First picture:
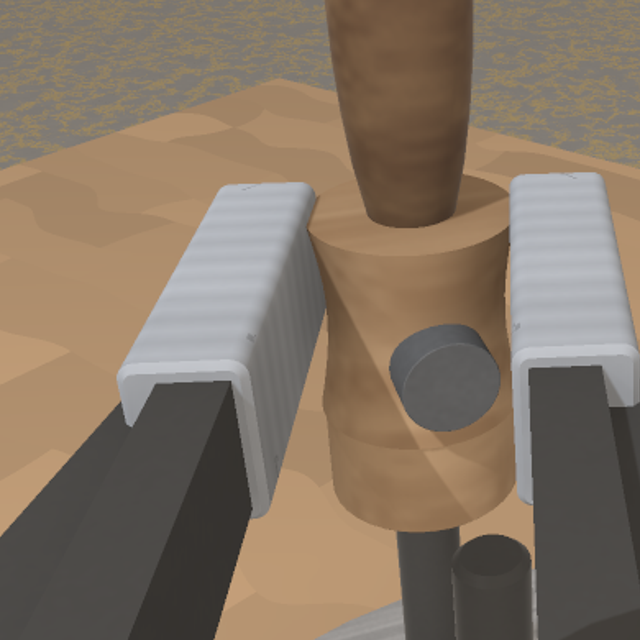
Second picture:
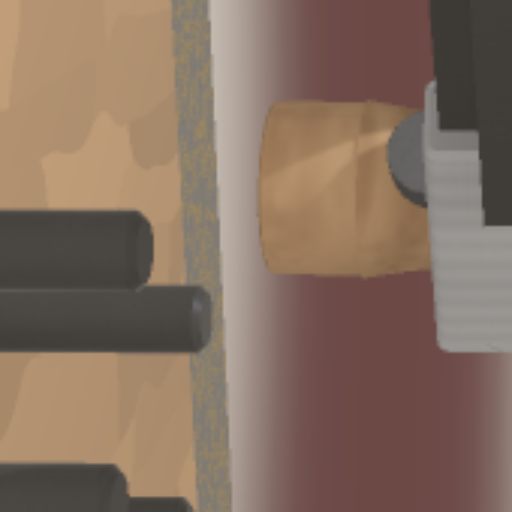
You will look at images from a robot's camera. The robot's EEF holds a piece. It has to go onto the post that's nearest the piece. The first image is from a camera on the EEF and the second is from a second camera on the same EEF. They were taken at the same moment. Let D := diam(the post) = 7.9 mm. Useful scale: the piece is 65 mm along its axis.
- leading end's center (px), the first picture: (426, 475)
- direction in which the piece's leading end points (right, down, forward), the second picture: [-1.00, -0.02, 0.01]
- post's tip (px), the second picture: (145, 251)
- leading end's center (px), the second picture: (273, 187)
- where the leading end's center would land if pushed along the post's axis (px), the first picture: (433, 578)
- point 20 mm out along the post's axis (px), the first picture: (483, 381)
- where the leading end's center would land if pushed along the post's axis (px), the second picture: (148, 186)
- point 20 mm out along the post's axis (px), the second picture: (354, 252)
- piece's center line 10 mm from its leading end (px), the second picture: (377, 189)
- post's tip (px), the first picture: (491, 554)
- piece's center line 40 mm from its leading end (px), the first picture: (402, 48)
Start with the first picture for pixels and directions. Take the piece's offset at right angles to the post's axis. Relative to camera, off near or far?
Near
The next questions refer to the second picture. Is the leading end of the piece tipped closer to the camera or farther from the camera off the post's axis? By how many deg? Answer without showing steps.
0°
